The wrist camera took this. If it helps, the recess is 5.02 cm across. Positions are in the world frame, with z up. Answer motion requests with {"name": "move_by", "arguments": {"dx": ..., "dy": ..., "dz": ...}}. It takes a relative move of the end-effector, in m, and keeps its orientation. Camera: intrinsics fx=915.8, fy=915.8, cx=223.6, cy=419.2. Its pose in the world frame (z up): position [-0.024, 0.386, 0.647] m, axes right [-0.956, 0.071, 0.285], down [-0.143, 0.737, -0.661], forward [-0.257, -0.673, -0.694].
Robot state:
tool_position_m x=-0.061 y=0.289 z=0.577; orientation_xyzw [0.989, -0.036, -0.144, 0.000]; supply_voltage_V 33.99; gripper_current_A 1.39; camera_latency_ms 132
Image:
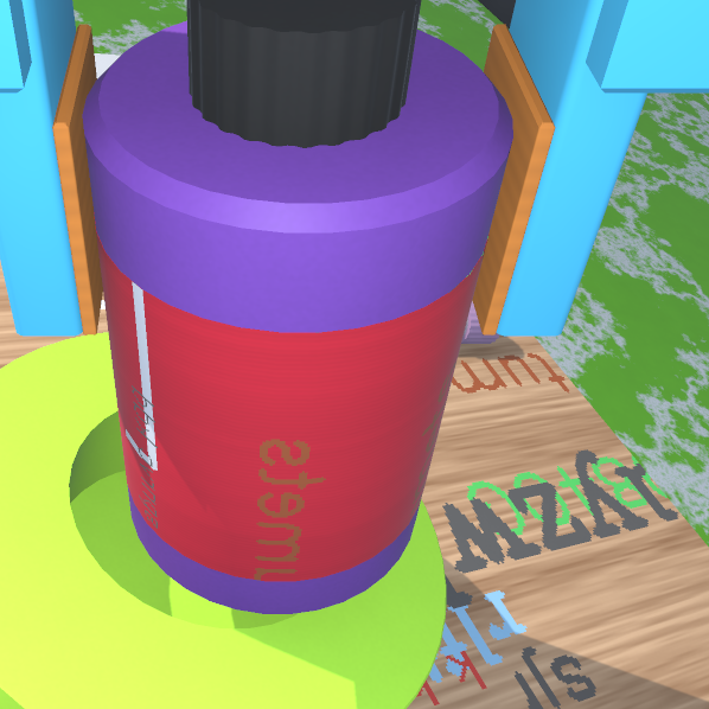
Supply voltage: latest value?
33.99 V
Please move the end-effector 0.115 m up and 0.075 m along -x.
{"name": "move_by", "arguments": {"dx": -0.075, "dy": 0.000, "dz": 0.115}}
